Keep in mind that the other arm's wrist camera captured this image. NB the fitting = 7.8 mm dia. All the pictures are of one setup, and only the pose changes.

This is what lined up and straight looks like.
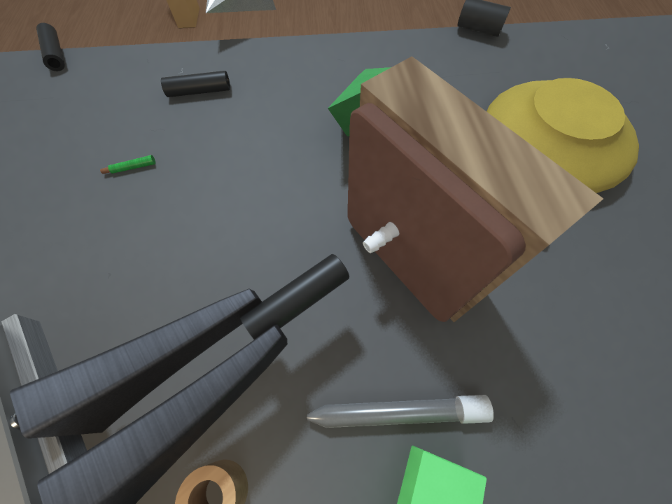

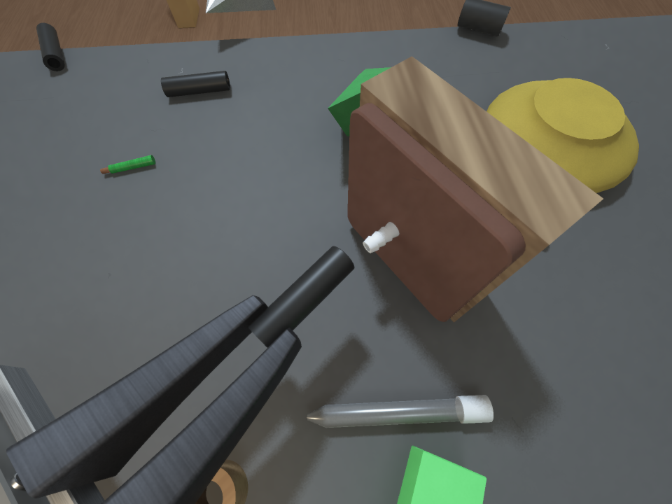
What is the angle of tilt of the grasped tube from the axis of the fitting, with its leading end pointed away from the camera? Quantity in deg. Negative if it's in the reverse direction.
3
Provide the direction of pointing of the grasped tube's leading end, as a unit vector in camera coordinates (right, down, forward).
[0.69, -0.66, 0.29]

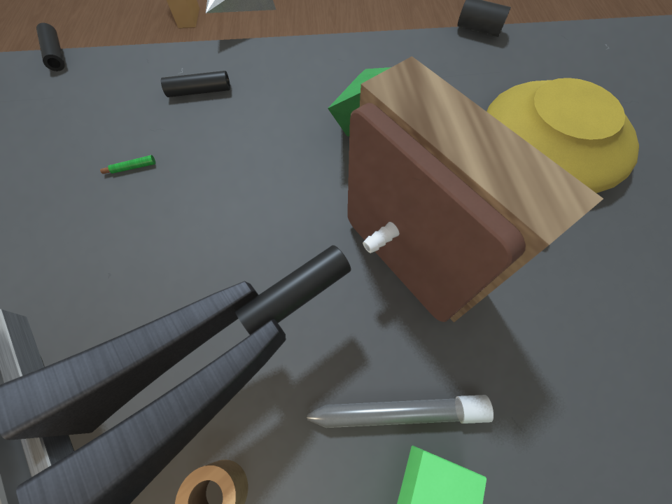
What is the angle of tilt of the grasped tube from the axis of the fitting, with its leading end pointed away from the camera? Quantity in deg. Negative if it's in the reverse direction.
0
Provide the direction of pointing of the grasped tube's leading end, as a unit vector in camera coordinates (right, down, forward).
[0.80, -0.55, 0.25]

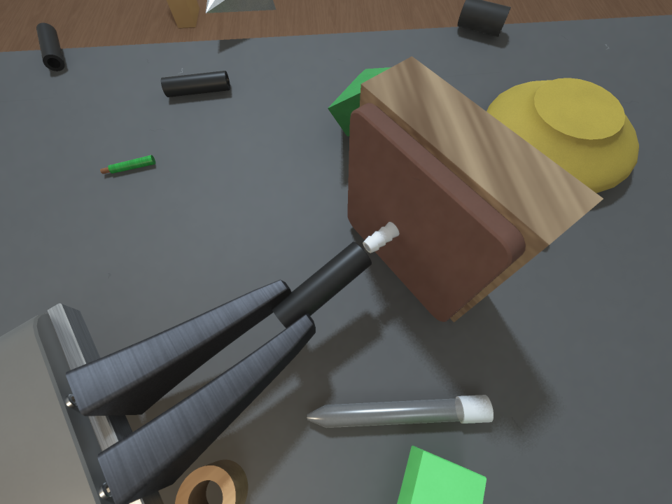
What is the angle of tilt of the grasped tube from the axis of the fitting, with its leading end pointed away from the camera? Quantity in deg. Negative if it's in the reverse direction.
-6
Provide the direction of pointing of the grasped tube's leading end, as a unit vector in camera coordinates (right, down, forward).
[0.77, -0.63, 0.14]

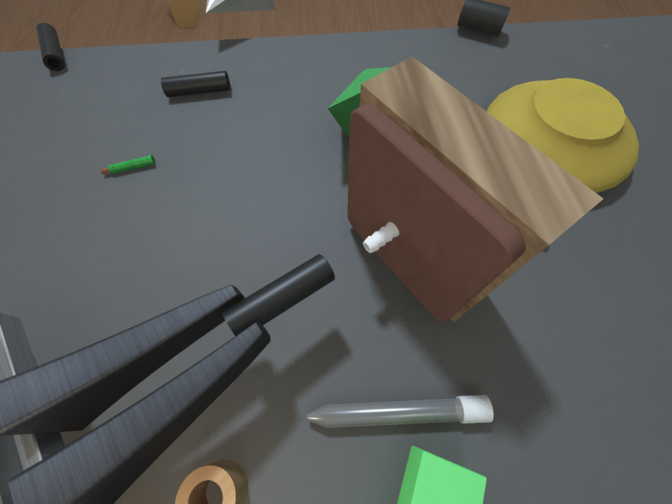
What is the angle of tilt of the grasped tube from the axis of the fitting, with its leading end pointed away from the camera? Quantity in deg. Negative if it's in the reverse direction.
3
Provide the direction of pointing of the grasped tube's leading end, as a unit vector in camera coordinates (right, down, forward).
[0.82, -0.50, 0.30]

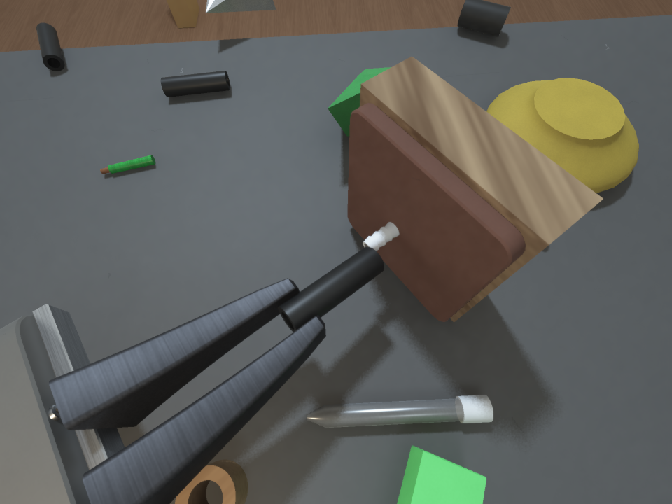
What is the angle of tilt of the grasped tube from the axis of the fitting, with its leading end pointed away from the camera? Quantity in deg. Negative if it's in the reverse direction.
9
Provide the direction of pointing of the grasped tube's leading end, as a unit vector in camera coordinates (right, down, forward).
[0.77, -0.51, 0.40]

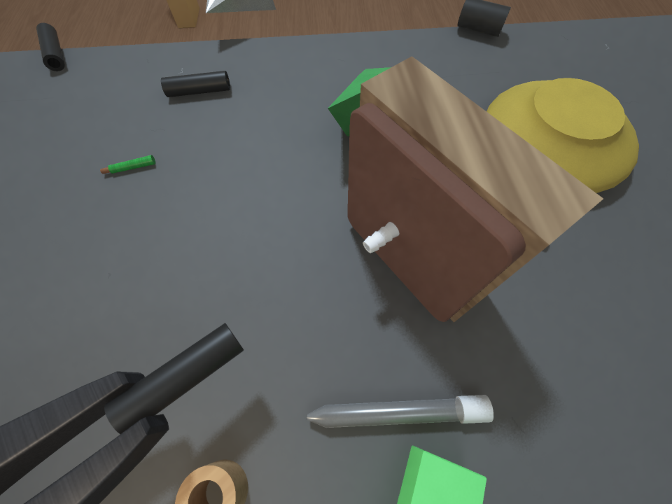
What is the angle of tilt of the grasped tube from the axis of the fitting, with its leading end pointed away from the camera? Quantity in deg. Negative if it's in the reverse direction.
7
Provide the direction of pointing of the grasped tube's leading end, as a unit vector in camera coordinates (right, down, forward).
[0.77, -0.53, 0.37]

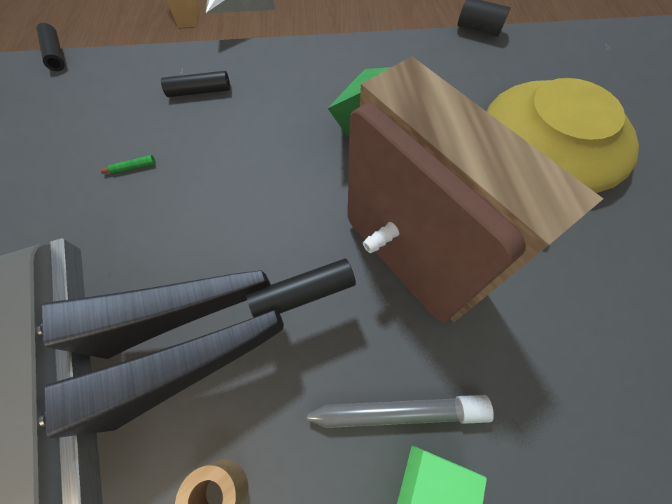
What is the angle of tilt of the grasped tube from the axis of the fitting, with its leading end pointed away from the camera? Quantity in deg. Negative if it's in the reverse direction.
-4
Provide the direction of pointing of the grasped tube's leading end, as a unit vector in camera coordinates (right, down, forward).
[0.93, -0.33, 0.15]
